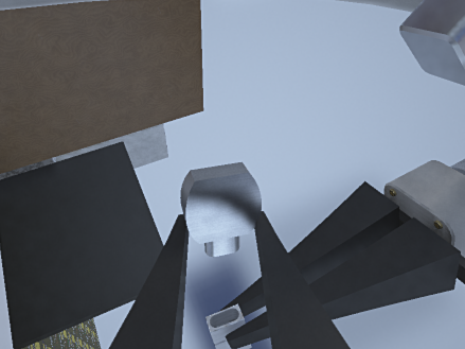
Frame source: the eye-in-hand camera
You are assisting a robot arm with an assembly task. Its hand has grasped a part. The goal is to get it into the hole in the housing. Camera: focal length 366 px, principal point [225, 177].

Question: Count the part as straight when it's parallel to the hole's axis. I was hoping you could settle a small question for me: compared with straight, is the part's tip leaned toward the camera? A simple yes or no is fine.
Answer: Yes
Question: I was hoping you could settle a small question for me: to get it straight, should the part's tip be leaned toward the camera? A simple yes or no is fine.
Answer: No
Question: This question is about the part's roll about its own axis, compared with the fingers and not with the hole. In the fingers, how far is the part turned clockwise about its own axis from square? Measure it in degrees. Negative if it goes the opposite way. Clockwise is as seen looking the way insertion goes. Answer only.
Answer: -14
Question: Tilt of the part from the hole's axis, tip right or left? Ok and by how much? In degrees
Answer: 10 degrees left
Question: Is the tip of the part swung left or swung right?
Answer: It's swung left.
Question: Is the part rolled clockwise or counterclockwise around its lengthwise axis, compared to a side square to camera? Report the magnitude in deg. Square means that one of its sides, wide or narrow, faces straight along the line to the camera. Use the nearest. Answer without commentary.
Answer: 14 degrees counterclockwise
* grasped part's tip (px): [222, 249]
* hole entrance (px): [224, 317]
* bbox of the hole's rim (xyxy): [209, 308, 239, 327]
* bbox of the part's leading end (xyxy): [206, 242, 238, 256]
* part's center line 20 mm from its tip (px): [221, 215]
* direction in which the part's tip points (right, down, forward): [0.03, 0.86, 0.51]
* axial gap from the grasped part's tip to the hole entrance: 49.4 mm
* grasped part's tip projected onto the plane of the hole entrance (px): [238, 311]
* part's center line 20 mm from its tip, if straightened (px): [214, 218]
